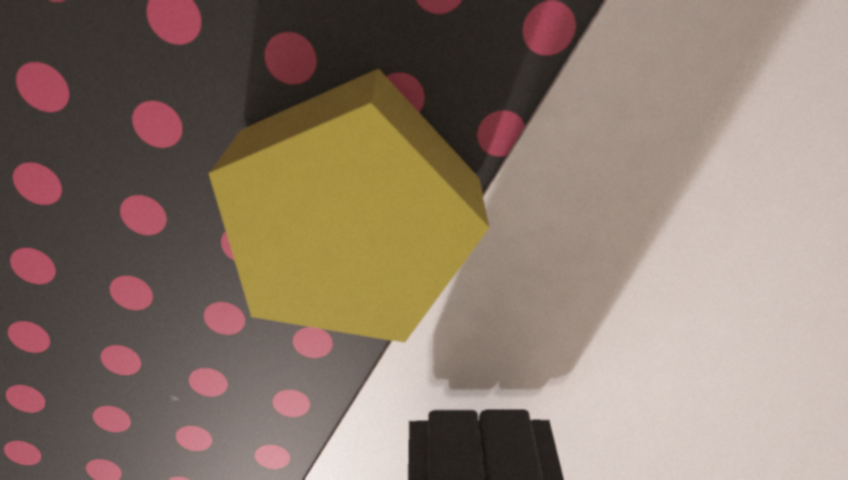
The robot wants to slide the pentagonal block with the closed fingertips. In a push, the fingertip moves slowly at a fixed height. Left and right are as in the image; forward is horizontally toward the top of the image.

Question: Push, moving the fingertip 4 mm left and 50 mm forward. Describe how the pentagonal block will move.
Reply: It slides, and turns counterclockwise by about 35° (seen from above).
